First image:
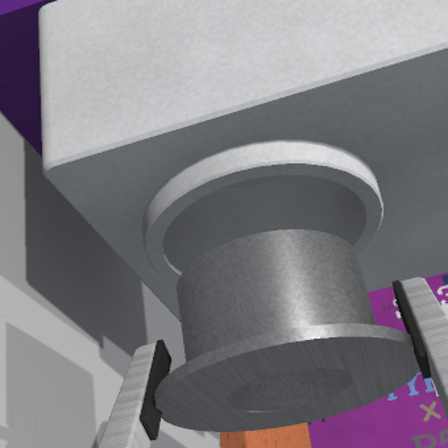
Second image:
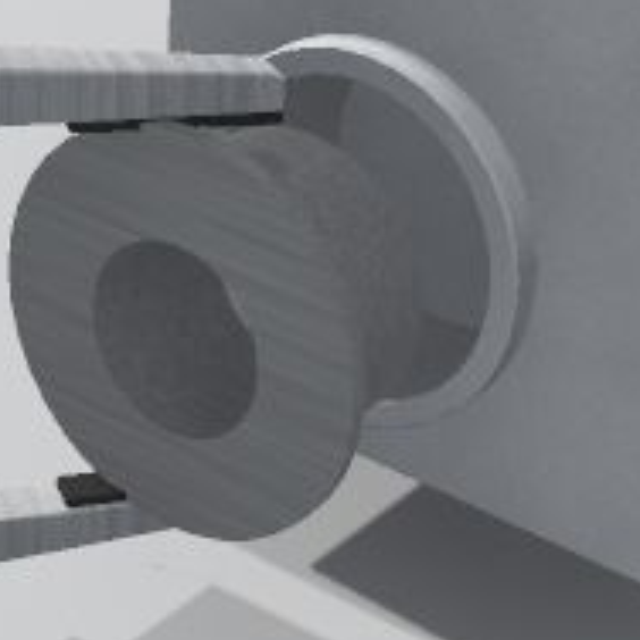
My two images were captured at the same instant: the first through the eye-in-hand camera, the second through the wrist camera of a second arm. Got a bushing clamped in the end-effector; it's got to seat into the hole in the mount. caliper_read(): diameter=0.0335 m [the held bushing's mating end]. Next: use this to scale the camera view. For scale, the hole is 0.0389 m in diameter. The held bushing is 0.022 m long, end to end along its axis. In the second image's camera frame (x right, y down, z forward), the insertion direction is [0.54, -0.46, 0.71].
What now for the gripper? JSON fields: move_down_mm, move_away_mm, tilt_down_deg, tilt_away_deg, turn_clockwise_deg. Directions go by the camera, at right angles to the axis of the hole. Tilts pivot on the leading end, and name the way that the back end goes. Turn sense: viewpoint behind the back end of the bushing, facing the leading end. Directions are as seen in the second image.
{"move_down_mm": -0.3, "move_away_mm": -1.0, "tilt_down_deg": 0, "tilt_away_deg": 0, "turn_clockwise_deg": 0}
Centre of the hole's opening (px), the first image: x=265, y=239
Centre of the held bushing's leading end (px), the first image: x=268, y=280
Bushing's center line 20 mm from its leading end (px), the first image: x=288, y=382
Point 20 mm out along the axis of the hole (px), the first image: x=284, y=335
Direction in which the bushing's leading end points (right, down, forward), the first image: [-0.17, -0.90, 0.41]
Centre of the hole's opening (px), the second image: x=345, y=246
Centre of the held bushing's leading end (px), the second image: x=295, y=276
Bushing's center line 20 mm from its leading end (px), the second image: x=182, y=336
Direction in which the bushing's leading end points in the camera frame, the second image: [0.54, -0.45, 0.71]
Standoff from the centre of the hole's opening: 9 mm
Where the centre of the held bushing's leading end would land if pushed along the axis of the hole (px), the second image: x=340, y=251
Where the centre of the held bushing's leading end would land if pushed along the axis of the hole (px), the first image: x=260, y=239
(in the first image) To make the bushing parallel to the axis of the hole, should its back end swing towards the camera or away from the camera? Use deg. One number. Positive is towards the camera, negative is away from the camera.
0
